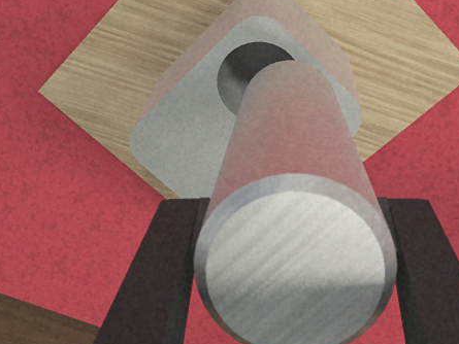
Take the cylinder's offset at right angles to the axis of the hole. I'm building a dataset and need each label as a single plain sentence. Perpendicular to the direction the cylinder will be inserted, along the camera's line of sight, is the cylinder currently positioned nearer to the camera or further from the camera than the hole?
It is positioned nearer to the camera.

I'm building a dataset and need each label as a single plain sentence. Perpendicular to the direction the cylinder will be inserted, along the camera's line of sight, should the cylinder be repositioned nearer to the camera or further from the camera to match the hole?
It should be repositioned further from the camera.

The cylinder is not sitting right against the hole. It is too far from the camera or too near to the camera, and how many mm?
Too near to the camera, by 2 mm.

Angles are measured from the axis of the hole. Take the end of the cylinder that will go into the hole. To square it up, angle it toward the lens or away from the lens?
Toward the lens

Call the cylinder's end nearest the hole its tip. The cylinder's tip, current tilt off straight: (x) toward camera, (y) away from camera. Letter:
y

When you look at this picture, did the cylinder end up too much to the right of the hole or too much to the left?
right

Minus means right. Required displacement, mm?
10 mm

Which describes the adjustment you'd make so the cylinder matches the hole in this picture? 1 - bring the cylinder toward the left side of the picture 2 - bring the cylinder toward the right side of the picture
1
